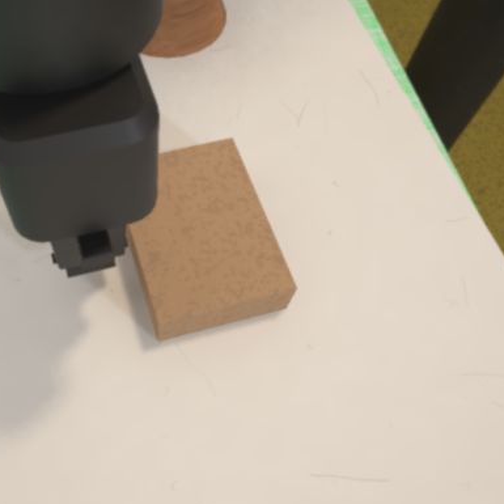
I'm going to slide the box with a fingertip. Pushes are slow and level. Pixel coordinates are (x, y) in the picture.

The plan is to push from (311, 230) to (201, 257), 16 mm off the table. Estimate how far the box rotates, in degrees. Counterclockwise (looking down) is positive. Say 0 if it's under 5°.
-20
